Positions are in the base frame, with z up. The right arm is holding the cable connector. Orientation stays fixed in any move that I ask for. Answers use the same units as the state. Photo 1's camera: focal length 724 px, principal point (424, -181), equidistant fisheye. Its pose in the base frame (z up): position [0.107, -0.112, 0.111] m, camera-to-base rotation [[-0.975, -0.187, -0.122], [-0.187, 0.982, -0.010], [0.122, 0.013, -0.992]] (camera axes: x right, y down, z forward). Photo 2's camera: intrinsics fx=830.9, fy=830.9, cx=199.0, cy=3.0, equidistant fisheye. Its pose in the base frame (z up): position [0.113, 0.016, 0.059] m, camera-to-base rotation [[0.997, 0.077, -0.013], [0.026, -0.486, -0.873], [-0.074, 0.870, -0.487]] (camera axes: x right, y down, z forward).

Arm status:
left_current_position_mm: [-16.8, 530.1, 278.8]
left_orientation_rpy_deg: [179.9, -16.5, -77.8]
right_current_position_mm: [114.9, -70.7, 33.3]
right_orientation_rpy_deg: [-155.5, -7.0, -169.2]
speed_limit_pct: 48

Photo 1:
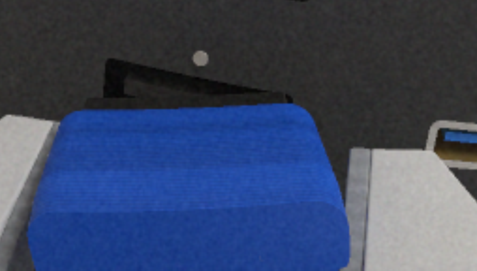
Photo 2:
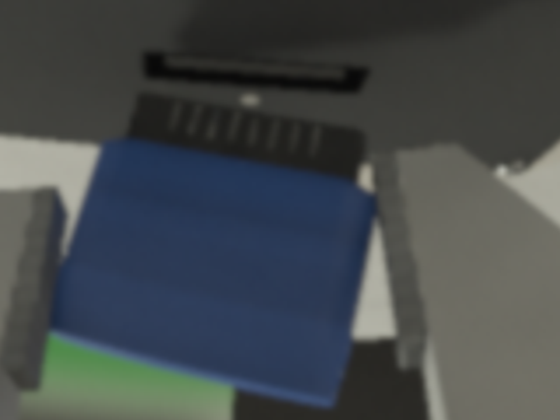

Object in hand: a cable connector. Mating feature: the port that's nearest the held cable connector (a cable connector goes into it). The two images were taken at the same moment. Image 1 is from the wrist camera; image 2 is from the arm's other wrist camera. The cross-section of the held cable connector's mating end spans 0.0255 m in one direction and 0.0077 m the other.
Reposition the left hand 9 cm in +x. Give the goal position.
[73.2, 530.1, 278.8]
